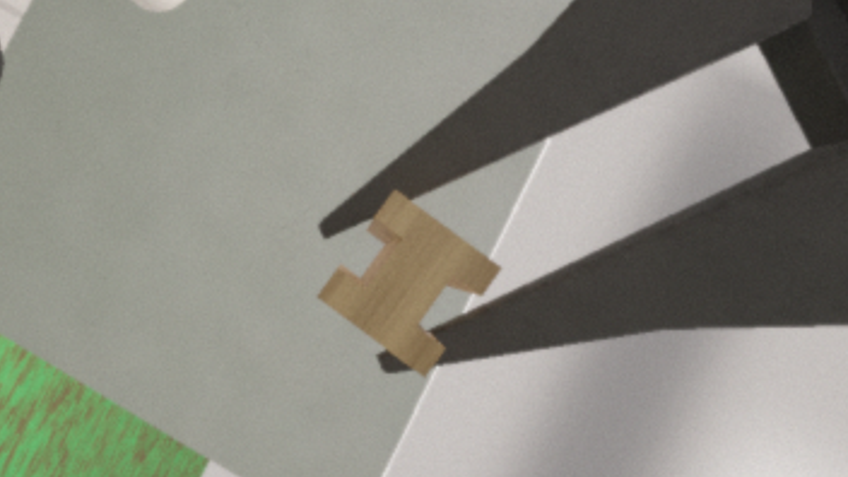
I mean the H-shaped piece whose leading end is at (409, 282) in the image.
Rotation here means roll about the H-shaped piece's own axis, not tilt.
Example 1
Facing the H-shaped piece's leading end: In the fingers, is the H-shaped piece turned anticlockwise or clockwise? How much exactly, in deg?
29° anticlockwise
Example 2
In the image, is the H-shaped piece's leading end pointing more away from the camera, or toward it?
toward
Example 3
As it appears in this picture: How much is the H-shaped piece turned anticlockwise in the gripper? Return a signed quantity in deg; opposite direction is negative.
+29
